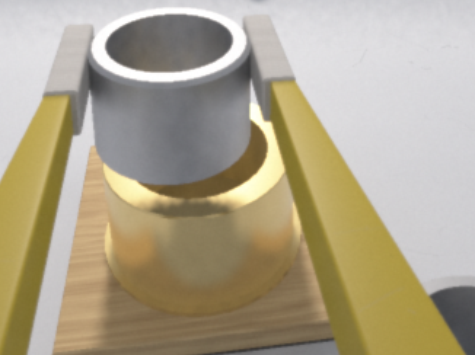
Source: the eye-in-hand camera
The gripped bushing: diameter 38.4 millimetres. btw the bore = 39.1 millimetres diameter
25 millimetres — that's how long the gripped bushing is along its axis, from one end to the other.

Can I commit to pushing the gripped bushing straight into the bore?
No. Tilt the gripped bushing's rear end 2° left, pivoting on its leading end. Shift the gripped bushing 6 mm right and 11 mm to the far side. Then push it straight in.
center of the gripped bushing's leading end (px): (173, 131)
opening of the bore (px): (196, 147)
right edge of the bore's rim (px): (267, 139)
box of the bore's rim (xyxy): [125, 106, 268, 199]
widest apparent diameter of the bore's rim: 144 px
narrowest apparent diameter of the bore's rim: 91 px
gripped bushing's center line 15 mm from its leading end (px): (171, 77)
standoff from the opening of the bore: 14 mm
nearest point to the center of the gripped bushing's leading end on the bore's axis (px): (193, 103)
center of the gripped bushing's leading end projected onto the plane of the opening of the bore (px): (177, 177)
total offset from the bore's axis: 13 mm
